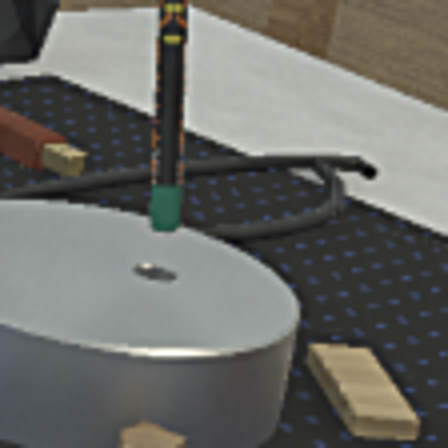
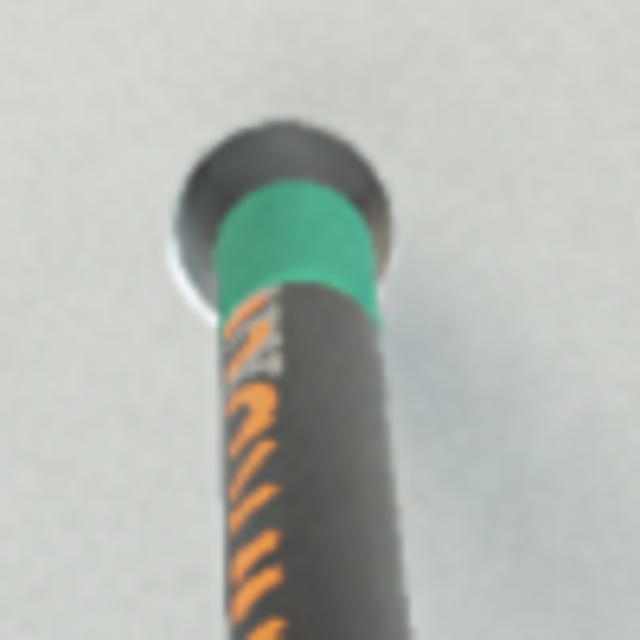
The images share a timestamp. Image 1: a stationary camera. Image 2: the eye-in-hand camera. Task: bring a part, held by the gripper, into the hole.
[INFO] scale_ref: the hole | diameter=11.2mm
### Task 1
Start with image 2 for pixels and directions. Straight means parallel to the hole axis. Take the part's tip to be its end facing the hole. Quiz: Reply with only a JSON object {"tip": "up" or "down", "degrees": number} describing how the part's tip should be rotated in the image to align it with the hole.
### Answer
{"tip": "down", "degrees": 10}
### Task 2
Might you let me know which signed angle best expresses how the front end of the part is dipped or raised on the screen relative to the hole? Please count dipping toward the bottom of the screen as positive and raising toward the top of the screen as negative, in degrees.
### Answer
-10°
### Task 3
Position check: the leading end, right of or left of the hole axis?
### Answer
Right
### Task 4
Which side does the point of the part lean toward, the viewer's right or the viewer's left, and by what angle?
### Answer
The viewer's left, 3°
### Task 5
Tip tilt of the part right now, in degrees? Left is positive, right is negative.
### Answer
+3°
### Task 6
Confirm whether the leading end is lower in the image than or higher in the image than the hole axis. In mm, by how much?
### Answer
2.3 mm higher
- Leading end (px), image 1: [164, 230]
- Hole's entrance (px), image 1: [154, 272]
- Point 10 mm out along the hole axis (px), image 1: [161, 235]
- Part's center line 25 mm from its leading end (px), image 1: [168, 133]
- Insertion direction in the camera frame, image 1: [-0.14, 0.96, 0.25]
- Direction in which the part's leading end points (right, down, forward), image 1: [-0.02, 0.99, 0.11]
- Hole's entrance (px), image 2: [283, 233]
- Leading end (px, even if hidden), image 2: [293, 246]
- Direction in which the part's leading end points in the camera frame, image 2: [-0.05, -0.54, 0.84]
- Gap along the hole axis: 12.3 mm
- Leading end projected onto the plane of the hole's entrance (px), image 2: [298, 188]
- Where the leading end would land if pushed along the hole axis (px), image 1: [156, 275]
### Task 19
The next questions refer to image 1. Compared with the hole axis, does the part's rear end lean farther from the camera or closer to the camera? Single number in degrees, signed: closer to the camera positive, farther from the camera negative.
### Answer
-7
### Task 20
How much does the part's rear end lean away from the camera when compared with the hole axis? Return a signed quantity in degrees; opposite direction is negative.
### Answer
7
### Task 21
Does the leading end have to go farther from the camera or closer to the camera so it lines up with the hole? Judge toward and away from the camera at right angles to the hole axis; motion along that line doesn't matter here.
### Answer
Farther
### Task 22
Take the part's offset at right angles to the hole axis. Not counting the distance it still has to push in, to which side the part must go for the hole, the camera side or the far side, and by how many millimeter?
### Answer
To the far side, 2.3 mm.
